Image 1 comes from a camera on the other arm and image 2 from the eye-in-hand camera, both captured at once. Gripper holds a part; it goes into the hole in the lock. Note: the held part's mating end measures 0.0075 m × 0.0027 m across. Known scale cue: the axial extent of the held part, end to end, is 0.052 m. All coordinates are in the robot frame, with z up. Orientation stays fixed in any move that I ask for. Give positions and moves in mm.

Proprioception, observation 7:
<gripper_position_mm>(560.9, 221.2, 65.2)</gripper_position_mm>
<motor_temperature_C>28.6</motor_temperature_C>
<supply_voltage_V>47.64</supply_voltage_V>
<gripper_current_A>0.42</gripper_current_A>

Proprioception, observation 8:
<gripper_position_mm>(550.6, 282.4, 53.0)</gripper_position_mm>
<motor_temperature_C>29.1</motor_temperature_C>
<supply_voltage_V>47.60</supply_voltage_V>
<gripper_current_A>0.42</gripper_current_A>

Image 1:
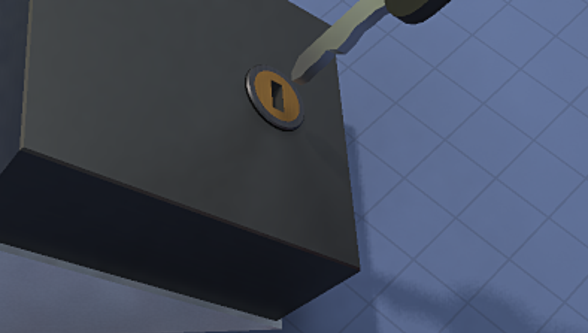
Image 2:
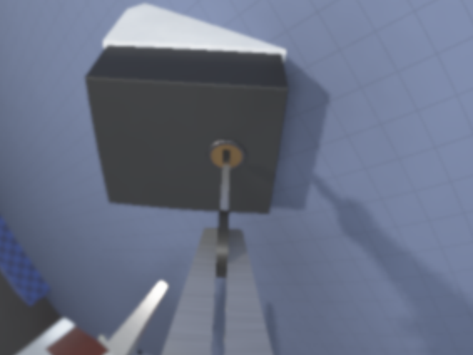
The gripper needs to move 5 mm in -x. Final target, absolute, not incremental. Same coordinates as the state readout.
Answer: (545.6, 282.4, 53.0)
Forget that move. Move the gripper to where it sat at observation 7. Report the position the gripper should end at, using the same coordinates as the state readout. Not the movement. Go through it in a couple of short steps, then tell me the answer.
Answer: Now at (550.6, 282.4, 53.0)
Move by (10.3, -61.2, 12.2)
x: 550.6 + 10.3 = 560.9
y: 282.4 - 61.2 = 221.2
z: 53.0 + 12.2 = 65.2
Answer: (560.9, 221.2, 65.2)
